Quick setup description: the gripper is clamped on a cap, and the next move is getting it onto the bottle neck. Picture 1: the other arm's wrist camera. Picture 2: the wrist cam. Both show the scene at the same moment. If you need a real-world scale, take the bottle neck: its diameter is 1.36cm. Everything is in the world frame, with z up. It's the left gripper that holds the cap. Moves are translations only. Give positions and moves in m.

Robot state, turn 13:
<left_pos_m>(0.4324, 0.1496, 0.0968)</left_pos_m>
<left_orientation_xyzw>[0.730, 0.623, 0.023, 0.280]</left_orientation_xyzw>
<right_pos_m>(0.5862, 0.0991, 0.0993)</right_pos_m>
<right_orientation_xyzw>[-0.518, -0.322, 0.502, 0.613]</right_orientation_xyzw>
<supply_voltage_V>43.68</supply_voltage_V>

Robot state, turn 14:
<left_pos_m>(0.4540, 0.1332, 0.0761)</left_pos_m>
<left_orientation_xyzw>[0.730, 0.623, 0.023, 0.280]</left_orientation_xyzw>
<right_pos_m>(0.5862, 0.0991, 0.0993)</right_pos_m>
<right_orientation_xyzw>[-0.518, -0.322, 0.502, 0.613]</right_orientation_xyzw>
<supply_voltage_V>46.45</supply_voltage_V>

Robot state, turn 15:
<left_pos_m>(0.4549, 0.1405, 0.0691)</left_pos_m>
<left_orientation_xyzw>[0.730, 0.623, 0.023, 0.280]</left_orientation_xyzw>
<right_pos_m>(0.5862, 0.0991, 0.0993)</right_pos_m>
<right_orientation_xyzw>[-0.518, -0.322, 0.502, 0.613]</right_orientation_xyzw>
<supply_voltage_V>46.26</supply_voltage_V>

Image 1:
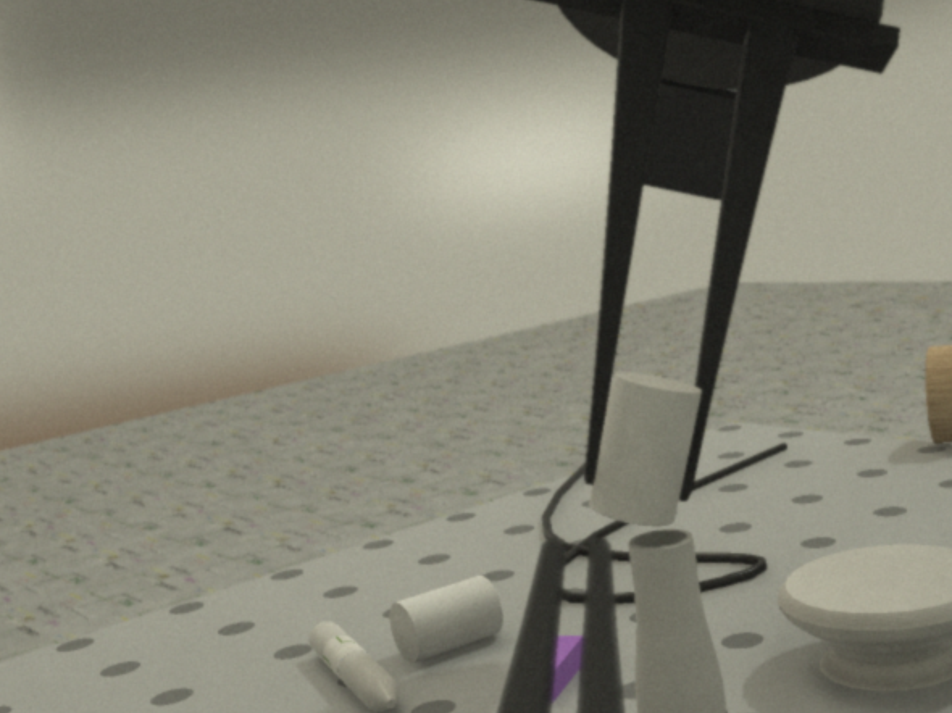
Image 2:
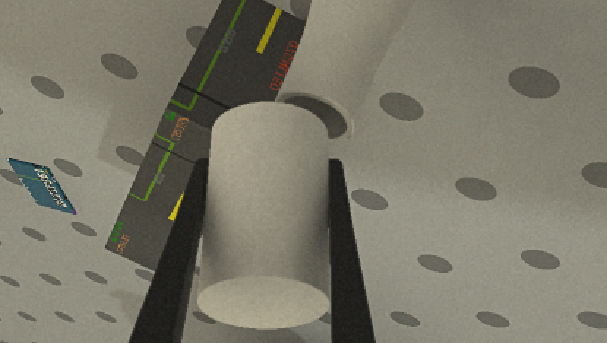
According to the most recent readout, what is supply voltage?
46.26 V
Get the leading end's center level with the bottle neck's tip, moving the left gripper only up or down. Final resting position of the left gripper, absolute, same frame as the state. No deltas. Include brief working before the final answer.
Now at (0.4549, 0.1405, 0.0691)
Move by (0.0000, 0.0000, -0.0058)
x: 0.4549 + 0.0000 = 0.4549
y: 0.1405 + 0.0000 = 0.1405
z: 0.0691 - 0.0058 = 0.0633
Answer: (0.4549, 0.1405, 0.0633)
